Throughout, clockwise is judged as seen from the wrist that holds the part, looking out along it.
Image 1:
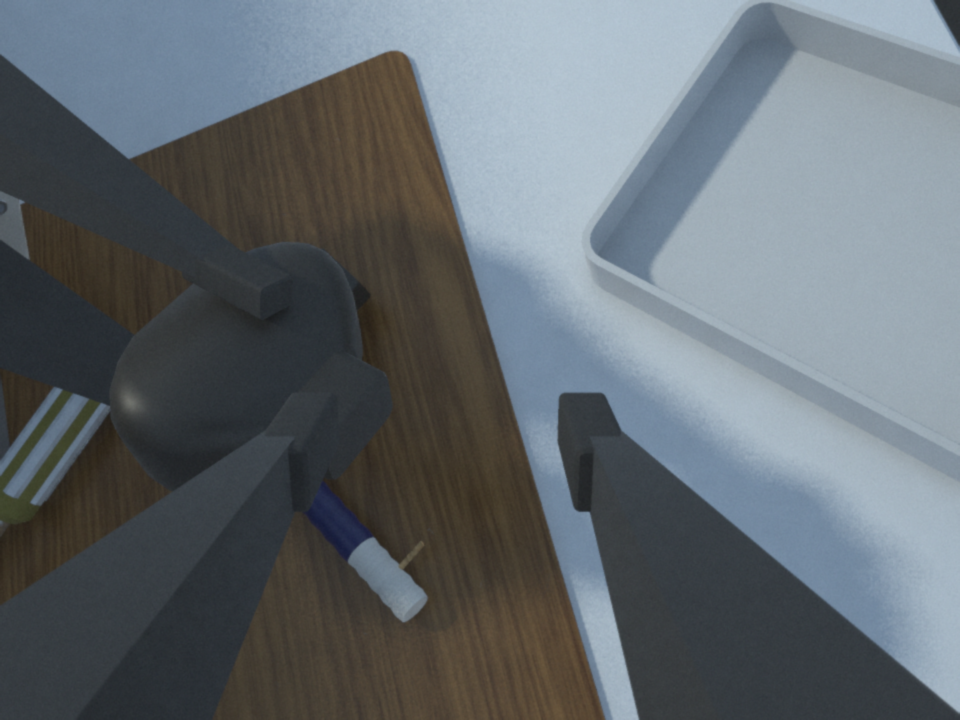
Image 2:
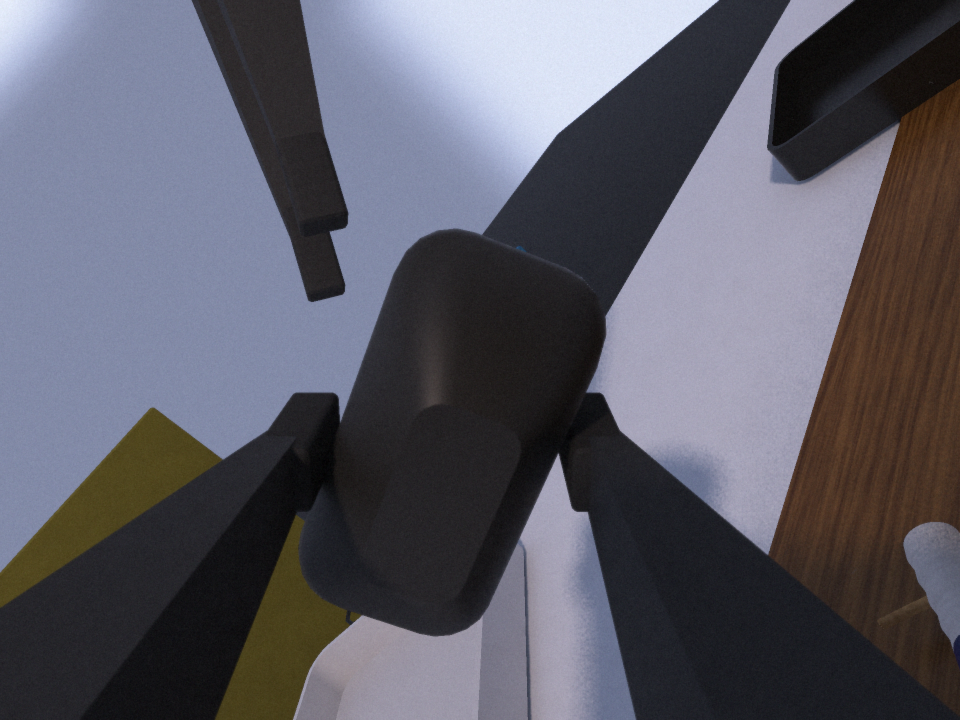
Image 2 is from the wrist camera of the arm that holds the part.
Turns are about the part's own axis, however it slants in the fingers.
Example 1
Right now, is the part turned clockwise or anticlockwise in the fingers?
clockwise

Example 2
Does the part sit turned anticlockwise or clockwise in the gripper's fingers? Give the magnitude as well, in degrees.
clockwise, 21 degrees
